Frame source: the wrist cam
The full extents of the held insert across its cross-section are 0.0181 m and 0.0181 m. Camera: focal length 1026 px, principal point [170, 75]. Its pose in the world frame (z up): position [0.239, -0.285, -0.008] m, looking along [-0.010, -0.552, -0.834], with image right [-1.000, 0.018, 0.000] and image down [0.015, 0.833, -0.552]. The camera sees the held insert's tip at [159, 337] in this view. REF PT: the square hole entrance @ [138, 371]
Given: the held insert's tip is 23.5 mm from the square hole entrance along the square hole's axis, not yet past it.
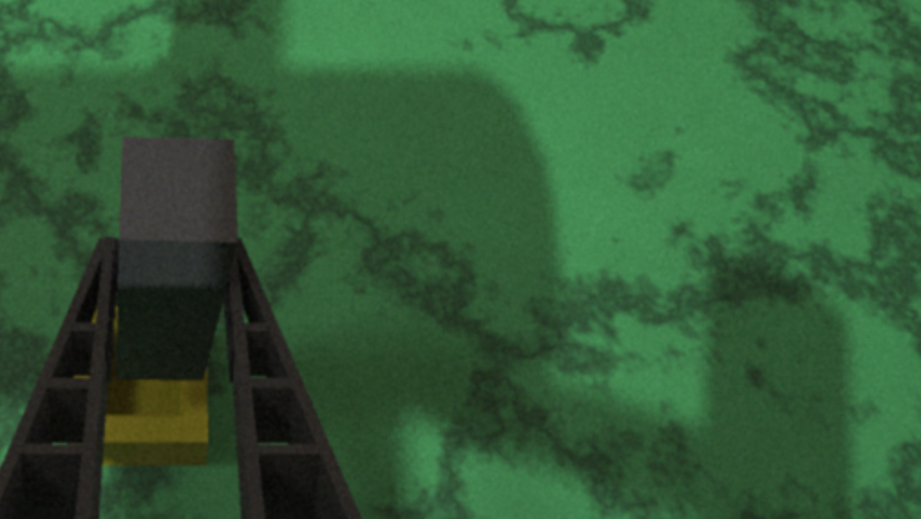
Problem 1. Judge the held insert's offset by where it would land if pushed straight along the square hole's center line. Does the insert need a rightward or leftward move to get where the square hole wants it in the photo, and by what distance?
Leftward, 5 mm
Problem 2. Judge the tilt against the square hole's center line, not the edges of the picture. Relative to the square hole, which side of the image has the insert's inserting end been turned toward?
Left
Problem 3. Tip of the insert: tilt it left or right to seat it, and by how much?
Right by 3°
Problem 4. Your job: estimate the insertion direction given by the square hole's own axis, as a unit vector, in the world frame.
[0.00, 0.00, -1.00]
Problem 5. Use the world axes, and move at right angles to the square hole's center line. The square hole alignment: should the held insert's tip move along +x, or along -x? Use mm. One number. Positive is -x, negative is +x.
-5
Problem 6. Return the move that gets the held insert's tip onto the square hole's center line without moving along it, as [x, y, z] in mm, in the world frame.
[5.1, -0.1, 0.0]
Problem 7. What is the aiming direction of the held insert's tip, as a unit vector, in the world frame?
[0.05, 0.01, -1.00]
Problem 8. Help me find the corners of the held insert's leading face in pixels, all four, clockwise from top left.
[117, 295], [201, 297], [203, 380], [115, 379]
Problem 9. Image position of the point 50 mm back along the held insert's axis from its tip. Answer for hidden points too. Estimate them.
[172, 235]
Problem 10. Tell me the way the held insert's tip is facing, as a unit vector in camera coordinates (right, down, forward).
[-0.05, 0.56, 0.83]
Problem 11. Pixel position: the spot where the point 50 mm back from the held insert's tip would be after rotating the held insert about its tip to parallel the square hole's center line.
[157, 237]
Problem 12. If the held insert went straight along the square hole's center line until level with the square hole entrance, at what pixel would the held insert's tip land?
[160, 372]
